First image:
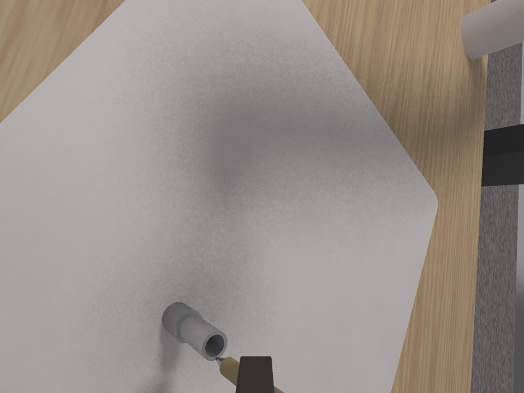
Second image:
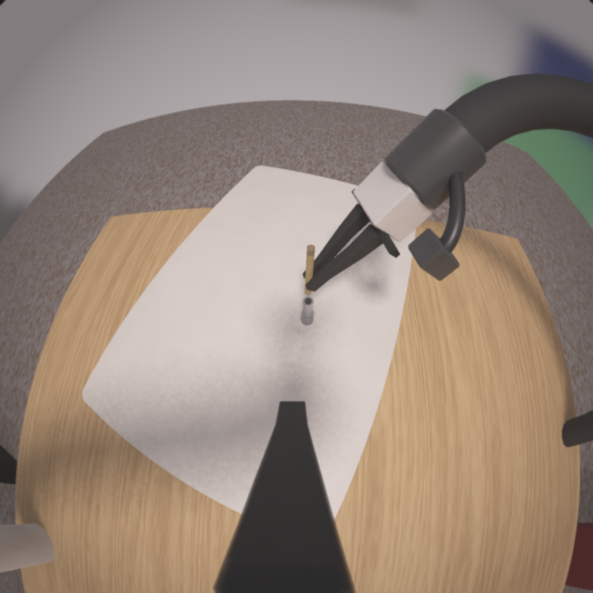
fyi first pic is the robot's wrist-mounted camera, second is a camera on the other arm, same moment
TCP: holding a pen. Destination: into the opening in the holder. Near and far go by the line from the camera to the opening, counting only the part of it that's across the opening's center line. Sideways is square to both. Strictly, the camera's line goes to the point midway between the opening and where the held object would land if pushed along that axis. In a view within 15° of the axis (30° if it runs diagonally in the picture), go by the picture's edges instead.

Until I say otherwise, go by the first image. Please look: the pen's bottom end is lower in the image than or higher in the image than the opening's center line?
Lower
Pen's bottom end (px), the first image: (216, 358)
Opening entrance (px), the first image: (214, 345)
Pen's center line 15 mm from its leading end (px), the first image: (231, 369)
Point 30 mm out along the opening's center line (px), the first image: (249, 371)
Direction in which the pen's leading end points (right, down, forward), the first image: [-0.60, 0.08, 0.80]
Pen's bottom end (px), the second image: (307, 296)
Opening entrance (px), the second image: (308, 301)
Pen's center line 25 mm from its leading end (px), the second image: (308, 286)
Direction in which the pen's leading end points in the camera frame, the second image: [0.00, 0.50, 0.87]
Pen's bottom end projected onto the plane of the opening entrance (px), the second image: (307, 297)
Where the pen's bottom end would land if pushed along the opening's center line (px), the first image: (214, 356)

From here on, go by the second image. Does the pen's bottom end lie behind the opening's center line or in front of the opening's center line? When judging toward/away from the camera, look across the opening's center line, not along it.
Behind

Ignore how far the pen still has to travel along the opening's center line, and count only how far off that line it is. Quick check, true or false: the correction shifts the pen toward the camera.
True
